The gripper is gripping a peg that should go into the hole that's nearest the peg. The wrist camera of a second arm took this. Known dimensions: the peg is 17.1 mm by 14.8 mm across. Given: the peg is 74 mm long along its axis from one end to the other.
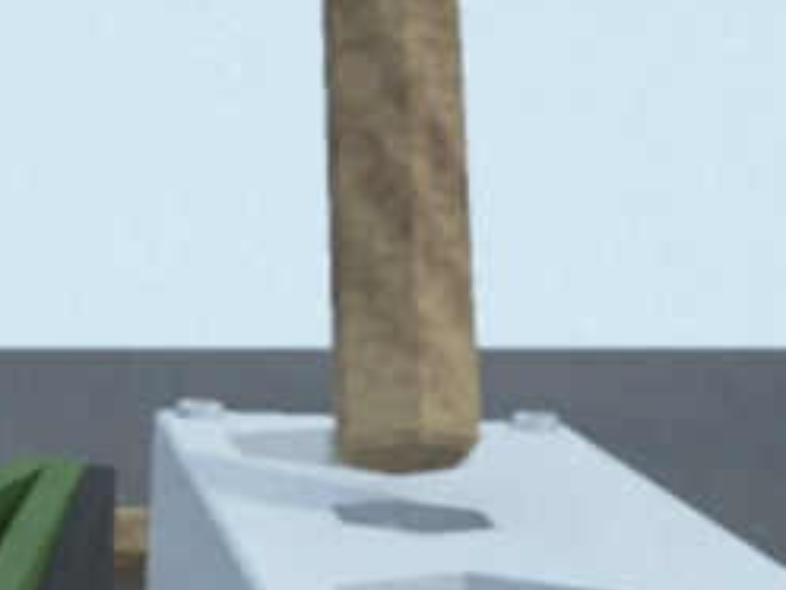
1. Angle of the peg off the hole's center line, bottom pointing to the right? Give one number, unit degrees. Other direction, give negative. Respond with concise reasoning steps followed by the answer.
Bottom at x=407, y=459
50 mm back along its center line: x=391, y=48
If it were straight, that would be at x=435, y=4
The difference has a component of 43.0 px to the left
At about 8.9 px/mm, that's 43.0 / 8.9 = 4.8 mm
Its rear end leans asin(4.8 / 50) = 6° that way, so its bottom points to the right
=> 6
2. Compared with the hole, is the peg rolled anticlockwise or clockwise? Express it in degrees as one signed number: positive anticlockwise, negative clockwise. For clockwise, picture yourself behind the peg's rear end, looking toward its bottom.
0
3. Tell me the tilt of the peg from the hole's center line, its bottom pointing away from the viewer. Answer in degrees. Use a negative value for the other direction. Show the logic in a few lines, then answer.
If it were straight, the peg would be seen about 81° from end-on
It's seen about 106° from end-on
Its rear end leans 106 - 81 = 25° away from the viewer, so its bottom points toward the viewer
=> -25
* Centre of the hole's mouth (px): x=412, y=516
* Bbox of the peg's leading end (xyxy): [348, 442, 467, 476]
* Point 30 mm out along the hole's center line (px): x=429, y=244
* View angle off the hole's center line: 79°
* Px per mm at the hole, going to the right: 9.2
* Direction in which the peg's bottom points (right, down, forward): [0.01, 0.95, -0.32]
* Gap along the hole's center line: 5.8 mm
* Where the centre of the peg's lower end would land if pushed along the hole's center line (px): x=404, y=510
